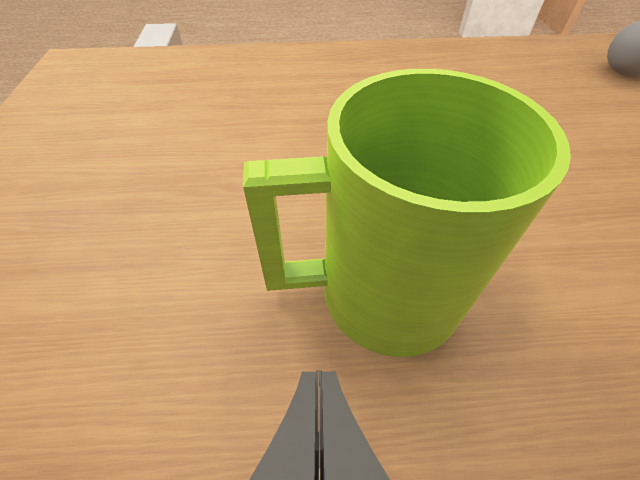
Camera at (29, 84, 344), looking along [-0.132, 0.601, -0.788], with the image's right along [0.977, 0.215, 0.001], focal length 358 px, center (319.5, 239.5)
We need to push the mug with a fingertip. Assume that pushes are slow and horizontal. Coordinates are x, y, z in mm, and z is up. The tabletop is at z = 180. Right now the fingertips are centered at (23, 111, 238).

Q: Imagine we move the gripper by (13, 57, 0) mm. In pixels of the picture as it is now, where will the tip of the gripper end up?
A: (385, 244)

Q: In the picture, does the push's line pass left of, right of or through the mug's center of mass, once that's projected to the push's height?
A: Through it

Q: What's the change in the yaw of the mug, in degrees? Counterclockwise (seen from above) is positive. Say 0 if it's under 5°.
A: 0

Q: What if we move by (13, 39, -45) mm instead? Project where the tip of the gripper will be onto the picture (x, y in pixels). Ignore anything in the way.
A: (366, 336)

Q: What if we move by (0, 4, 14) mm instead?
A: (322, 360)

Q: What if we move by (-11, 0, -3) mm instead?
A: (282, 387)
